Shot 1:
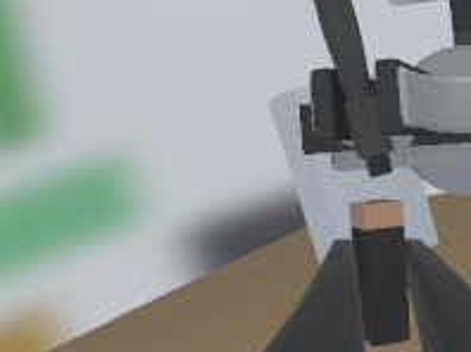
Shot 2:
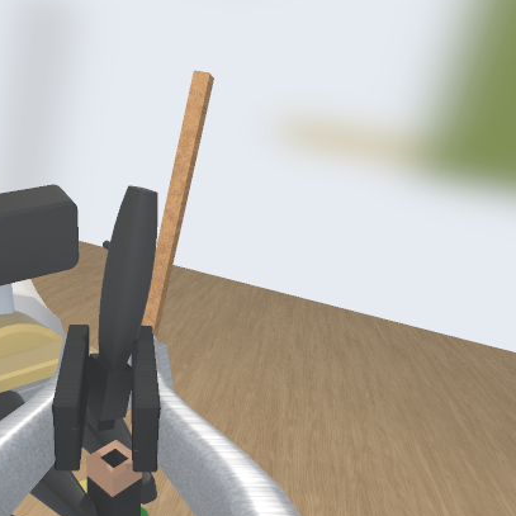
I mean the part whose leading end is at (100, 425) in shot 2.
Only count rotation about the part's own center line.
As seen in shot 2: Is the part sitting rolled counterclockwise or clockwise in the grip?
counterclockwise
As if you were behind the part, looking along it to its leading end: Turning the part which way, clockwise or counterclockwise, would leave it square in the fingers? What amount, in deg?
30° clockwise
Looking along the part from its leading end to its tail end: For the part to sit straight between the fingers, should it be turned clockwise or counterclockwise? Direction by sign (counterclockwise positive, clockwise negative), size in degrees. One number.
+30
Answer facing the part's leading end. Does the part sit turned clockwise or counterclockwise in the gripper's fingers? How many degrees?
30° clockwise
